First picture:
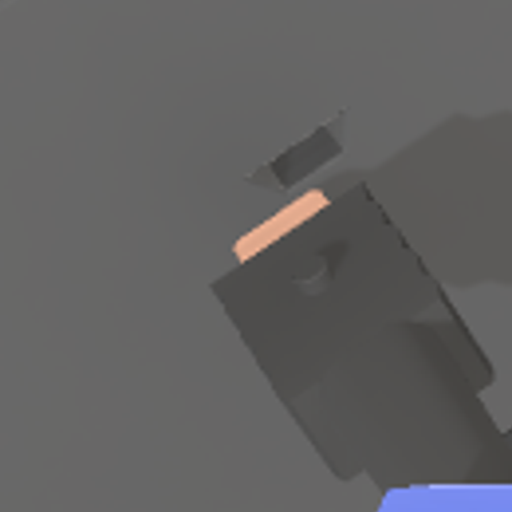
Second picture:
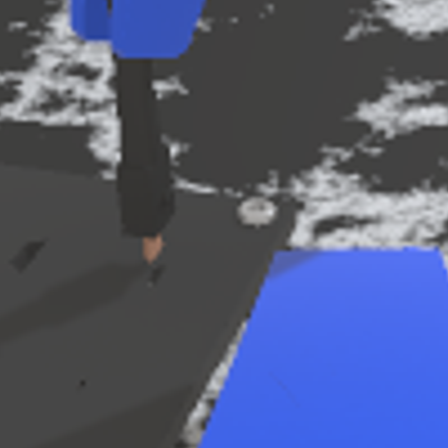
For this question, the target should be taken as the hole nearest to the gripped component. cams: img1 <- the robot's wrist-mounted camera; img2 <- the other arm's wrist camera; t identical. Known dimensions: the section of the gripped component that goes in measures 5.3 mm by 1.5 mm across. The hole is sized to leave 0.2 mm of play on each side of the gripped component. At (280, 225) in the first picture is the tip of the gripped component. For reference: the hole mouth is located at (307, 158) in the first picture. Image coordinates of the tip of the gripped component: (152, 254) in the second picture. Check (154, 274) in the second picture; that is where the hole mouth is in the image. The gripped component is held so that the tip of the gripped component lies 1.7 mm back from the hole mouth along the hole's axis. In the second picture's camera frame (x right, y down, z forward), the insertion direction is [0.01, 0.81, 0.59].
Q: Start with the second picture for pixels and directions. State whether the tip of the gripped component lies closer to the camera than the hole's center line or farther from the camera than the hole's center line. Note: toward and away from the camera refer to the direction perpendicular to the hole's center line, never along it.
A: Farther

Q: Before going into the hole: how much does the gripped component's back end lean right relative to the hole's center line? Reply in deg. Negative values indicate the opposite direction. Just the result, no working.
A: 0

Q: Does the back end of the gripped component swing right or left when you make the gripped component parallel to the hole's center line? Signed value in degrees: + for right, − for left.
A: 0
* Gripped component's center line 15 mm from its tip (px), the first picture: (368, 355)
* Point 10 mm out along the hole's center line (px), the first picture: (366, 240)
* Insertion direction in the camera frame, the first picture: [-0.35, -0.53, 0.77]
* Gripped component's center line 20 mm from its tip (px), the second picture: (141, 148)
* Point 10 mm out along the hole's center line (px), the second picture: (149, 222)
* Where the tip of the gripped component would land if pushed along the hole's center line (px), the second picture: (153, 262)
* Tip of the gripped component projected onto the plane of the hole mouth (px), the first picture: (271, 211)

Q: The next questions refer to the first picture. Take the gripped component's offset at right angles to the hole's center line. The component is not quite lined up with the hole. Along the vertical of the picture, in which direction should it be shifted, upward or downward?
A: Upward
